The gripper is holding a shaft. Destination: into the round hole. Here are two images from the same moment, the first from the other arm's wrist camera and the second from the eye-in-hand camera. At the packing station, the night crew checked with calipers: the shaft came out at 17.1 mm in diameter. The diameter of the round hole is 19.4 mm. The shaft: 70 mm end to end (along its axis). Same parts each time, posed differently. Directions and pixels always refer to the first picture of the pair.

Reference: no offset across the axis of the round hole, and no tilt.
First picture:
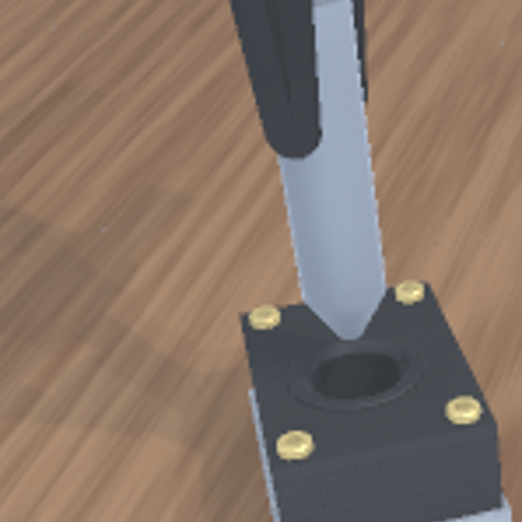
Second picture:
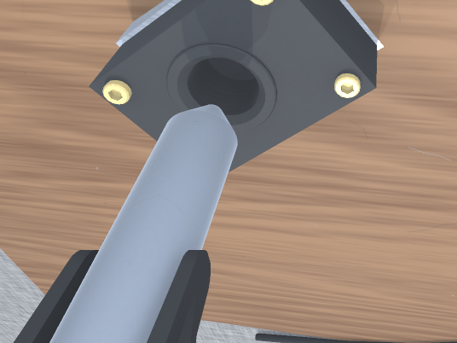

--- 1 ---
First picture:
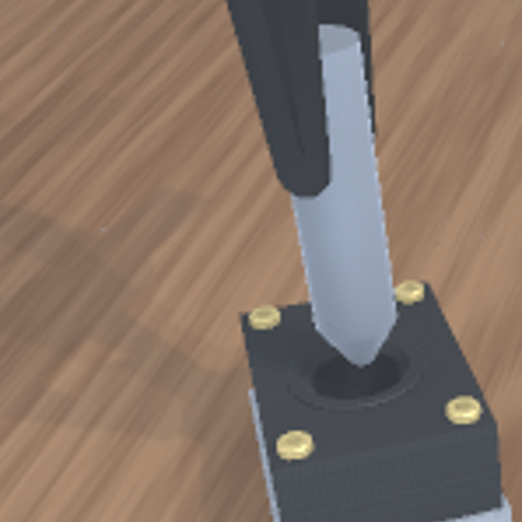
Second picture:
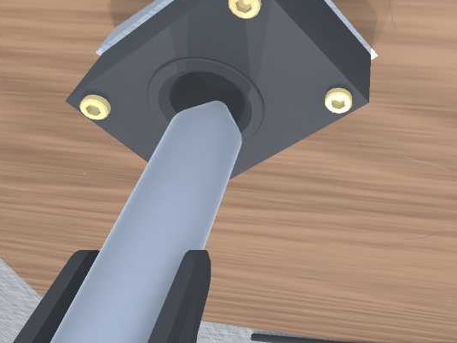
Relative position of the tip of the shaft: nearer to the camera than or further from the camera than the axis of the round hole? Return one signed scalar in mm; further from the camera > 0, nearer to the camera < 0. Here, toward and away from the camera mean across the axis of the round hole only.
2.8

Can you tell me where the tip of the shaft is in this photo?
(362, 359)

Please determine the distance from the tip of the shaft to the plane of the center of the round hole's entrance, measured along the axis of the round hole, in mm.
0.2

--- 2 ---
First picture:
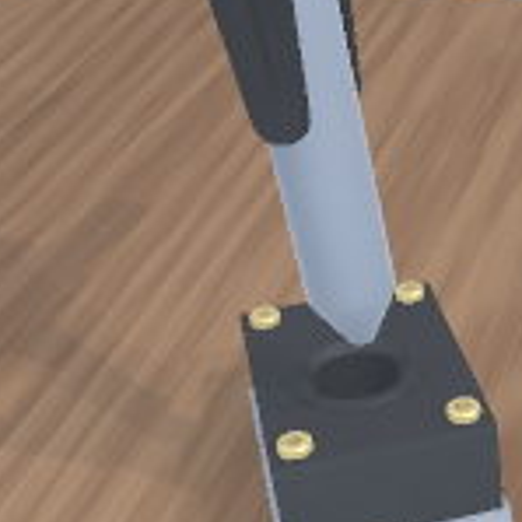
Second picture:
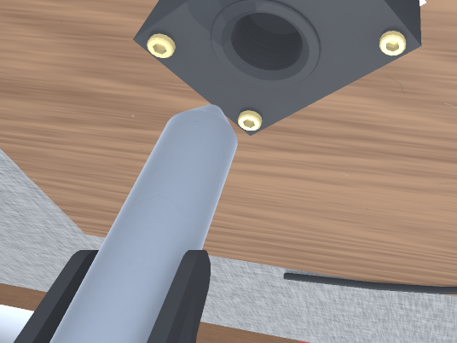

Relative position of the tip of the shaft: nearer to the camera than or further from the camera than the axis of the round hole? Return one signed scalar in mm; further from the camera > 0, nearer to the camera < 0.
-14.5

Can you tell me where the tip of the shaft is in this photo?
(362, 339)

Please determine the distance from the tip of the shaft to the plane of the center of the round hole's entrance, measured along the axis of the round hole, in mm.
15.5
